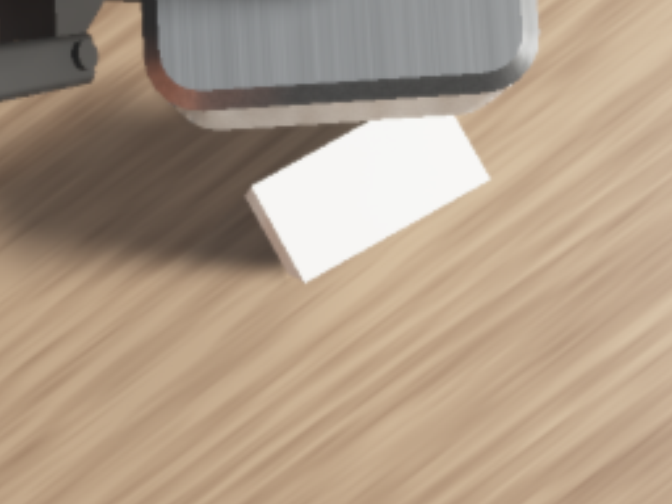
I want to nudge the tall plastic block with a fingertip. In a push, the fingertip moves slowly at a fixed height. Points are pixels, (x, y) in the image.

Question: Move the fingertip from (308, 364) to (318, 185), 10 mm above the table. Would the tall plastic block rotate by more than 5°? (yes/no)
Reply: yes
